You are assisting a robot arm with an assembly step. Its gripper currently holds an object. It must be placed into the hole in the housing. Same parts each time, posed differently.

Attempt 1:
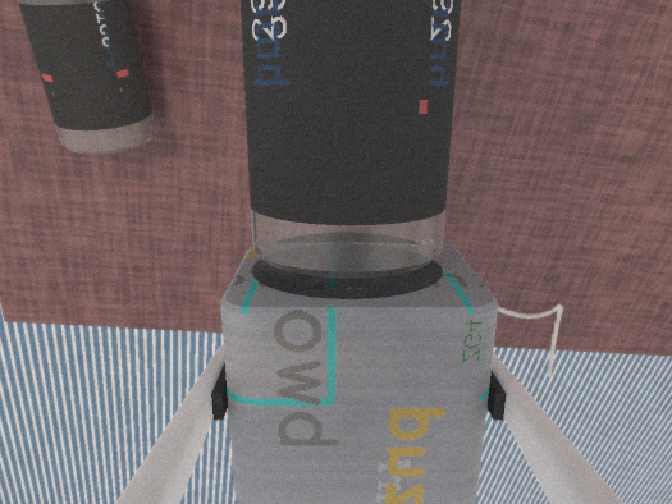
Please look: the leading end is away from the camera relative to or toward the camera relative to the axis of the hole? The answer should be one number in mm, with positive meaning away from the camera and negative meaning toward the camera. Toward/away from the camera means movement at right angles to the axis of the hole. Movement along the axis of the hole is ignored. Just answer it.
-0.1
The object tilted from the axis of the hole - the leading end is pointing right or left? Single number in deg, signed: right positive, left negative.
0
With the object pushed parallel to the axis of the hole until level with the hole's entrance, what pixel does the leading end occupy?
(346,267)

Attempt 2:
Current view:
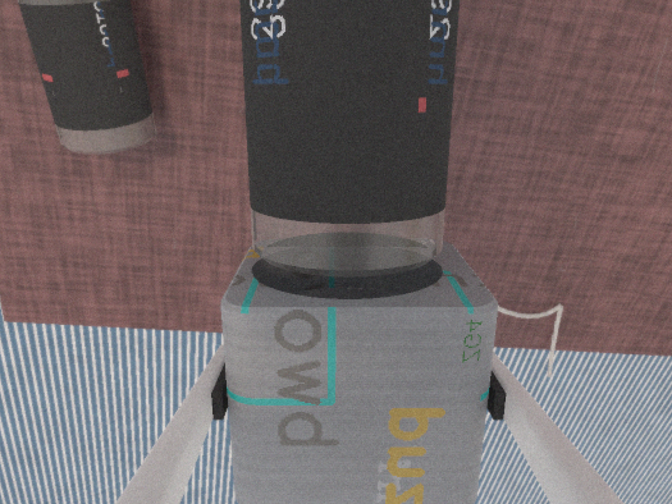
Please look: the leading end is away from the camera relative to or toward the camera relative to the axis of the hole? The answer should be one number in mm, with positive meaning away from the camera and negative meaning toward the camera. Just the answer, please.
0.0
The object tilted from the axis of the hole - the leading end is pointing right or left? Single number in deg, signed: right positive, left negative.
0
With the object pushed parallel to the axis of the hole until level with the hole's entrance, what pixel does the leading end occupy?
(346,267)

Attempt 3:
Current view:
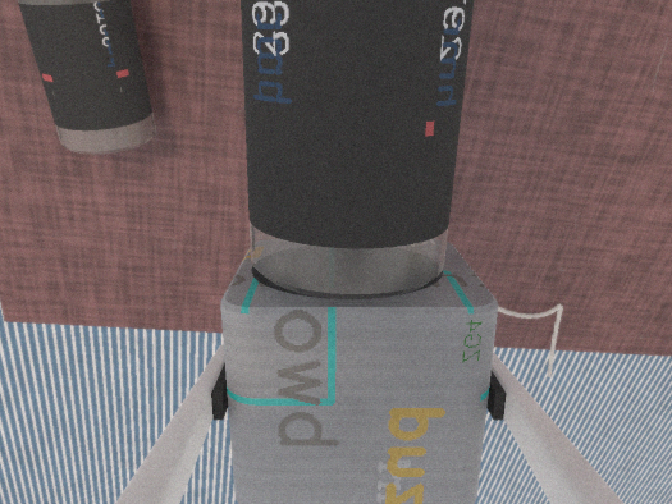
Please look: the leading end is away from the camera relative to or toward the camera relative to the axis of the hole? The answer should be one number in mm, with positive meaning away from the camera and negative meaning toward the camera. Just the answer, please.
-3.4
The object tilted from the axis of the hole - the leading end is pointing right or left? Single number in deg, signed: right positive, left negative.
-1
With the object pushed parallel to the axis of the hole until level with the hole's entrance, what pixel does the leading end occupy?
(346,271)

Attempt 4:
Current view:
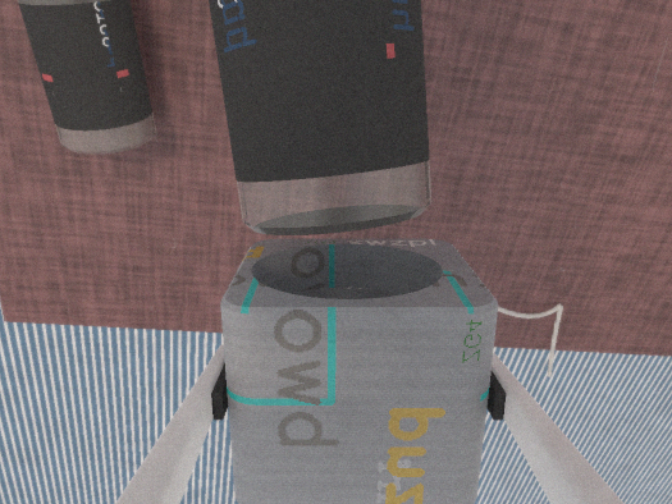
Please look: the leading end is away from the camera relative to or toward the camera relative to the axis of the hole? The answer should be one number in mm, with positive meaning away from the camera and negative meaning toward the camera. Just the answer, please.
+2.6
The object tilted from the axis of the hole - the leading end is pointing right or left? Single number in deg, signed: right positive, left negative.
+6
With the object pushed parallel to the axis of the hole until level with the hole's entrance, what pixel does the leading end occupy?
(337,264)

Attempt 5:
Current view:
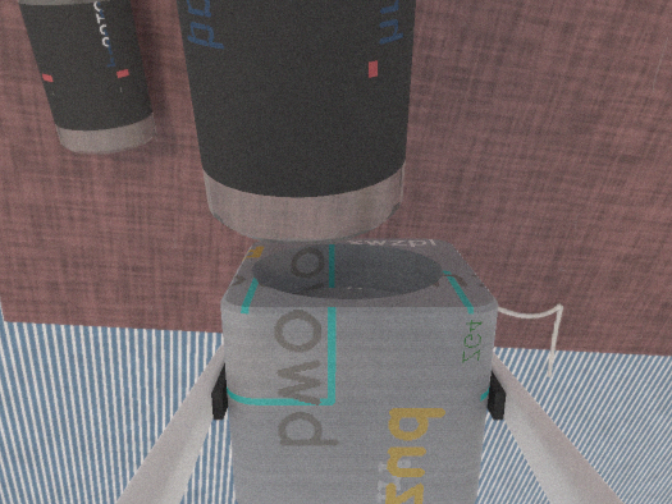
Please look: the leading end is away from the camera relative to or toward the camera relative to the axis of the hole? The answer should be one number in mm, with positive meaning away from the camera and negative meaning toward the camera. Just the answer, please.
+0.8
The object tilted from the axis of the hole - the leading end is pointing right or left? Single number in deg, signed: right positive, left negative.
+1
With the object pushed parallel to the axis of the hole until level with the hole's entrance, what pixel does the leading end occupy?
(307,266)

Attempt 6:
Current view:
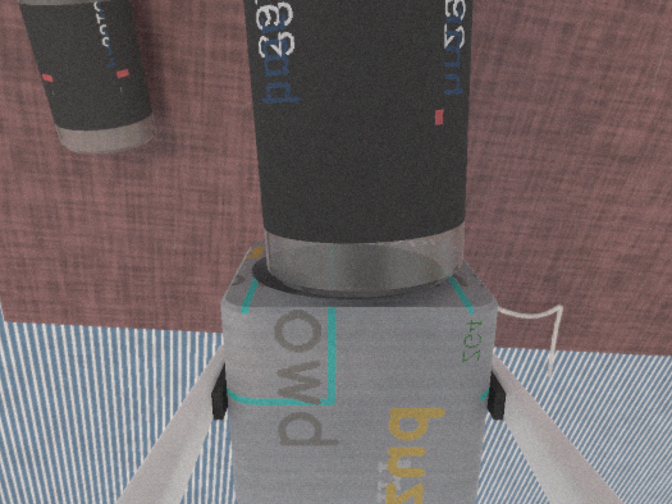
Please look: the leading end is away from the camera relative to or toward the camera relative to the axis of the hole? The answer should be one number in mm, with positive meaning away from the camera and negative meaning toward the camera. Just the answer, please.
-4.9
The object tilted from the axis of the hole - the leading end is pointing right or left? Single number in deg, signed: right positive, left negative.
+3
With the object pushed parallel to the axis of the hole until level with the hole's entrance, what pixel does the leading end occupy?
(364,273)

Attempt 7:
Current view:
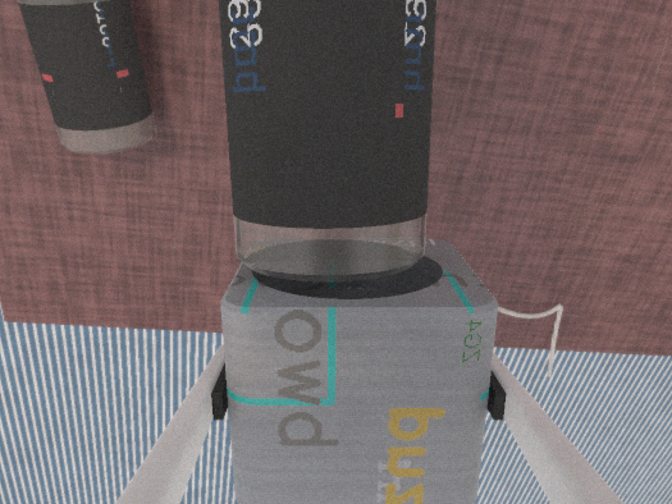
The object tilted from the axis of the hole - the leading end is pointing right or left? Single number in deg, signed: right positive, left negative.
+1
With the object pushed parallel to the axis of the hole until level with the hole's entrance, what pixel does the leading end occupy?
(330,267)

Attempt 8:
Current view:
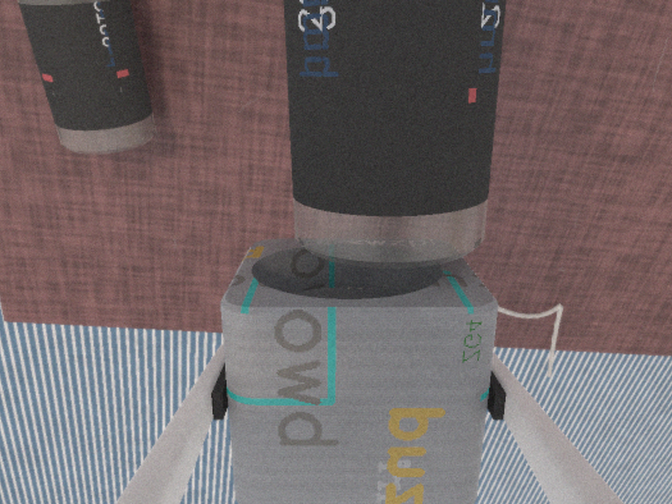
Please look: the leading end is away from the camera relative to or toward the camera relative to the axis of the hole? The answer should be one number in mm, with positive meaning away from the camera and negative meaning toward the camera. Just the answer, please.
+2.1
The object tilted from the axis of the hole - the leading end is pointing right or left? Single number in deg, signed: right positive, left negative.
+1
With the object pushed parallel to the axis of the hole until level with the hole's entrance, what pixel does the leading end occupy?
(387,265)
